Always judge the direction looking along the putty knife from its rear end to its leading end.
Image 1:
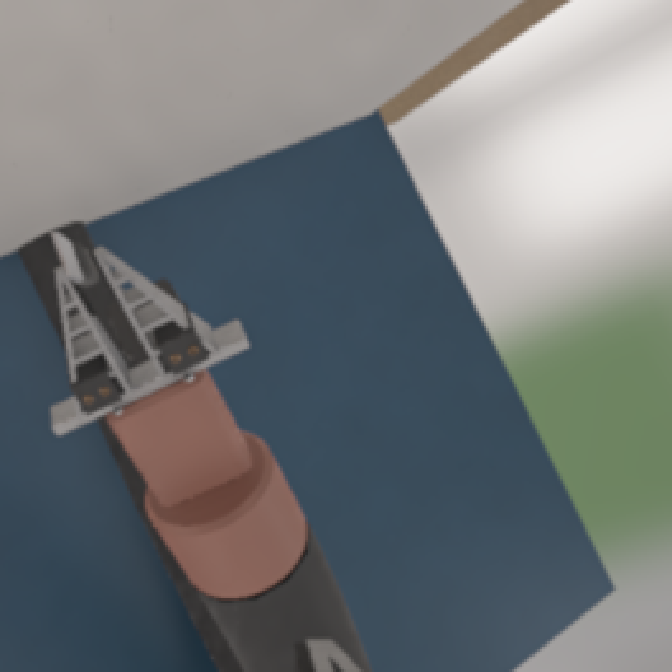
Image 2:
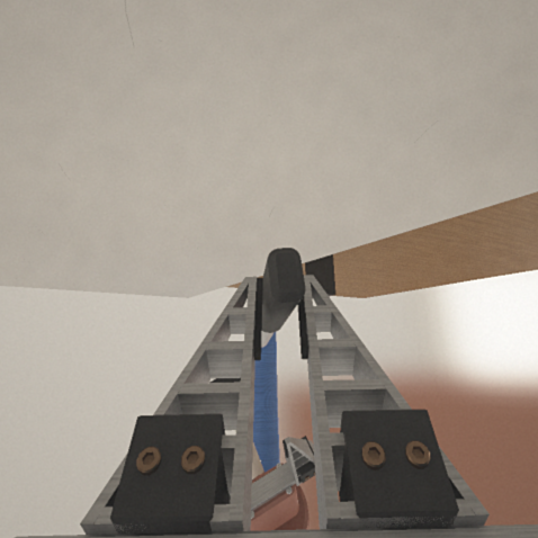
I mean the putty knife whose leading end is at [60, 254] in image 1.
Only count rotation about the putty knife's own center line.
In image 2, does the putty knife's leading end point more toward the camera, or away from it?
away
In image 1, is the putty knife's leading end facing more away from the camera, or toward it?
toward
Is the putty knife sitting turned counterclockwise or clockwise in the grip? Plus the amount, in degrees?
6 degrees counterclockwise
